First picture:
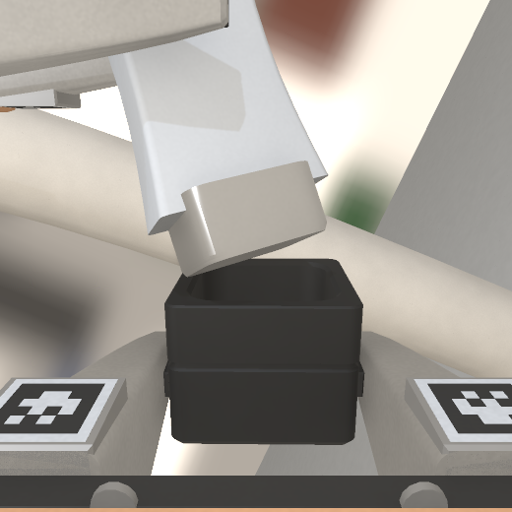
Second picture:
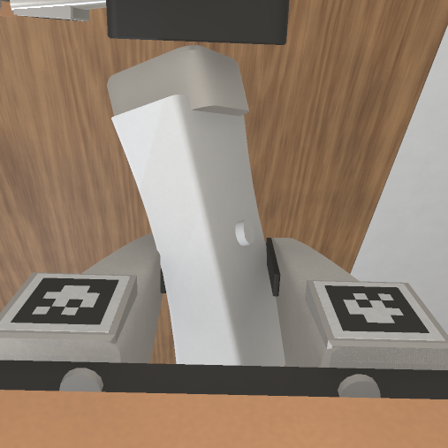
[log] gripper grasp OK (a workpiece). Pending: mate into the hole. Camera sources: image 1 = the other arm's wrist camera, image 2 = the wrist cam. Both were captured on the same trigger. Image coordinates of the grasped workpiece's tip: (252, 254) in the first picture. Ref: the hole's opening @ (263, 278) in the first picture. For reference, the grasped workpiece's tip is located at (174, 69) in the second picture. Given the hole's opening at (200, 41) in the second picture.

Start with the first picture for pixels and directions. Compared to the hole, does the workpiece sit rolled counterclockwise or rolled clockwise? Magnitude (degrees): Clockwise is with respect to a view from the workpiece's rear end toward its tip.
counterclockwise, 24 degrees
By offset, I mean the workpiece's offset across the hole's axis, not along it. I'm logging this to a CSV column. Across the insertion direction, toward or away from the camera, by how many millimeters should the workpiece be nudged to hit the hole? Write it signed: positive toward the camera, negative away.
-6.3
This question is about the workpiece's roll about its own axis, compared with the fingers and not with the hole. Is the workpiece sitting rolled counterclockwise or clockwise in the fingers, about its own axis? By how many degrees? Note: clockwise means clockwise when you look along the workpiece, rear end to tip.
counterclockwise, 27 degrees
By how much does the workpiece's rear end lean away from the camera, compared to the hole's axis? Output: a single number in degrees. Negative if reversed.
16
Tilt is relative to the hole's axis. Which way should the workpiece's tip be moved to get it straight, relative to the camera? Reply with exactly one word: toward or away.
away
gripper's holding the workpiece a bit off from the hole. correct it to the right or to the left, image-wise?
to the right
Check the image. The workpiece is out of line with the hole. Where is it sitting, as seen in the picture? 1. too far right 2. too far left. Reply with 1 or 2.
2
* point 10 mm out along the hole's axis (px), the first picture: (263, 233)
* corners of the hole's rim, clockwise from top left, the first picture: (204, 261), (323, 262), (340, 300), (186, 299)
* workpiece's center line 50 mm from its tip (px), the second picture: (221, 269)
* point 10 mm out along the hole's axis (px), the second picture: (200, 83)
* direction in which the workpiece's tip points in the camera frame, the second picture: [-0.23, -0.97, -0.01]
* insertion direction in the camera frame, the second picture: [0.04, -0.95, -0.32]
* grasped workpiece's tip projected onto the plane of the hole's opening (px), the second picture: (173, 40)
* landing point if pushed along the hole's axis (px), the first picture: (253, 286)
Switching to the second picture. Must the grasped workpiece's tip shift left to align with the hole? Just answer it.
no
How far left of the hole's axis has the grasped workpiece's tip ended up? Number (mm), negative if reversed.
6.5
